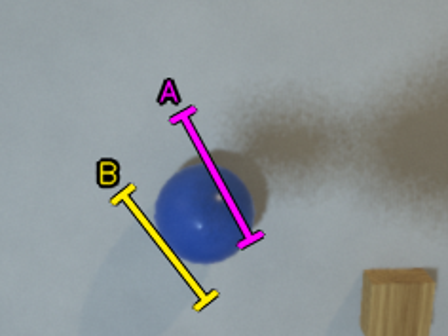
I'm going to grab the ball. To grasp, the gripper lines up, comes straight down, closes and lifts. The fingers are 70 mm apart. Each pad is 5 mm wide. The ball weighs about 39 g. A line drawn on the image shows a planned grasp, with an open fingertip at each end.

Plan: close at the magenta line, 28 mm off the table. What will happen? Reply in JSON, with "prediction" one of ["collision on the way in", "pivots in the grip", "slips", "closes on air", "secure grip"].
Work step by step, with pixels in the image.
Open fingertips: (182, 115) and (250, 239)
Way in: clear.
The fingers overlap it by 18 mm from their tips.
They meet a corner or a slope.
That's too steep for friction to hold.
Answer: {"prediction": "slips"}
